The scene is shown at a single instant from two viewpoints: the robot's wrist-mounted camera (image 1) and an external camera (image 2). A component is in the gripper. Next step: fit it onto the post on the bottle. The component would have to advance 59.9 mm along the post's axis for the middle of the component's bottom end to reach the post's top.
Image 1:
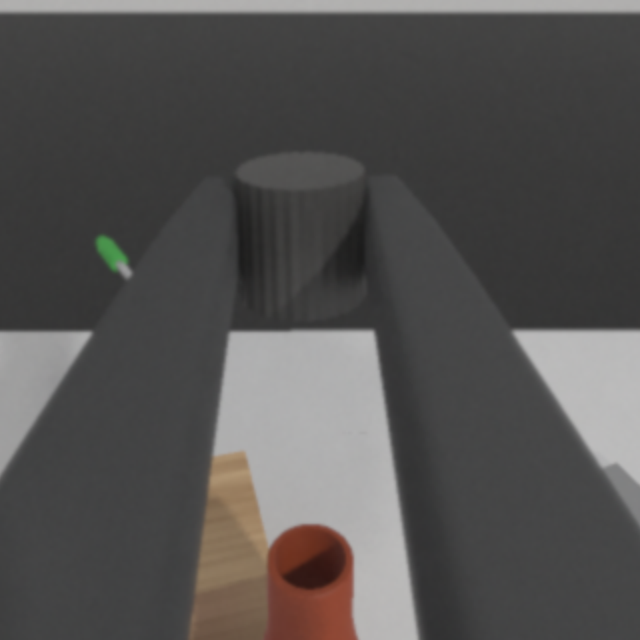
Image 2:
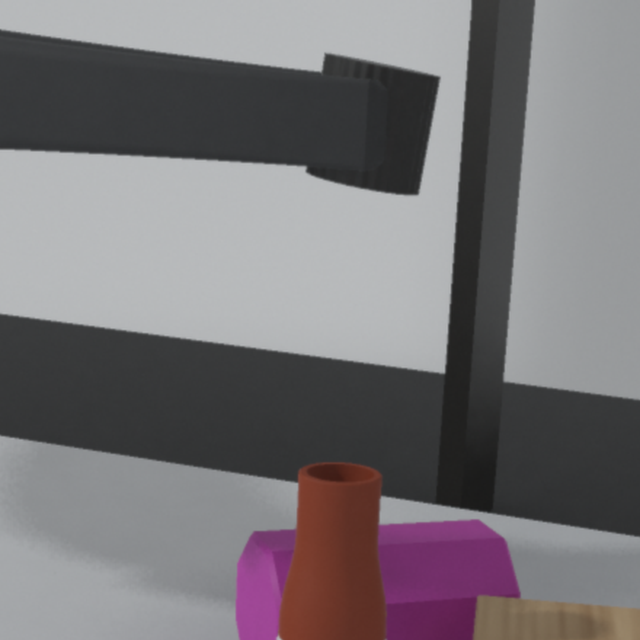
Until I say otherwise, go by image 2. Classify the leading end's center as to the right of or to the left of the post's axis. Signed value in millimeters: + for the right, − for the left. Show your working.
Leading end at (362, 183), post at (340, 472)
Gap along the axis ≈ 59.9 mm
Pushed straight on, it lands at (347, 472)
Its miss has a component of 6.4 px to the right
Scale that way ≈ 4.76 px/mm
Offset = 6.4 / 4.76 = 1.3 mm
Answer: +1.3
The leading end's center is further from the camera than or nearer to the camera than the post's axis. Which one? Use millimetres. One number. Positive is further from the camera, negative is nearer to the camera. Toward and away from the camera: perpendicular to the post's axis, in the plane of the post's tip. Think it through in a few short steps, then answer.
Image 2: leading end at (362, 183), post at (340, 472)
Image 1: leading end at (302, 292), post at (310, 557)
Let g be the gap along the axis, d the offset away from image 2's camera, and s the offset to the right in image 2
s ≈ 1.4 mm
In image 2 it looks 58.0 mm out along the axis: 0.96 g + 0.26 d = 58.0
In image 1 it looks -1.2 mm across the axis (right is positive): -0.94 d - 0.34 s = -1.2
Solving: g = 60.2 mm, d = 0.8 mm
Answer: +0.8
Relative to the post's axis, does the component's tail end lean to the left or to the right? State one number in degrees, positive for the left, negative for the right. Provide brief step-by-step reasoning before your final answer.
Leading end at (362, 183)
20 mm back along its center line: (380, 80)
If it were straight, that would be at (368, 78)
The difference has a component of 12.2 px to the right
At about 5.13 px/mm, that's 12.2 / 5.13 = 2.4 mm
Its tail end leans asin(2.4 / 20) = 7° that way, so its leading end points to the left
Answer: -7
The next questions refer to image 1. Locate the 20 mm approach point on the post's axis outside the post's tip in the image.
(310, 476)
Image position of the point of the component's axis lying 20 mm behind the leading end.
(300, 186)
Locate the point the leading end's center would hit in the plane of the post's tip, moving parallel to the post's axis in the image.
(304, 553)
